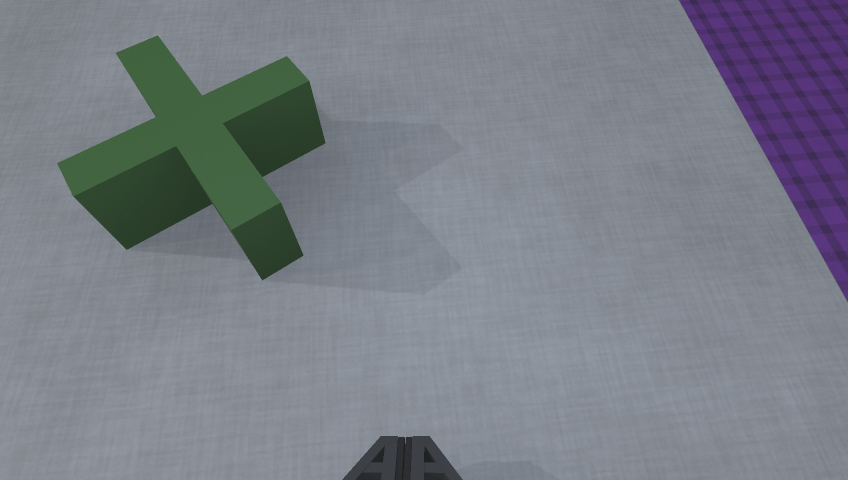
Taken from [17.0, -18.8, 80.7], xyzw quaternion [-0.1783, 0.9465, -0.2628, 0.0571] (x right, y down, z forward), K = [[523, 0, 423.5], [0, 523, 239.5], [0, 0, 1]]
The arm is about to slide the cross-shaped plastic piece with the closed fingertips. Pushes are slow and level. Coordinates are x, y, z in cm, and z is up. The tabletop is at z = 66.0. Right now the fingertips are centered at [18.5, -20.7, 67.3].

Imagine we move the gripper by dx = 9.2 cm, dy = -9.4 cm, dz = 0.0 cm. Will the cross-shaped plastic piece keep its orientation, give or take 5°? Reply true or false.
false
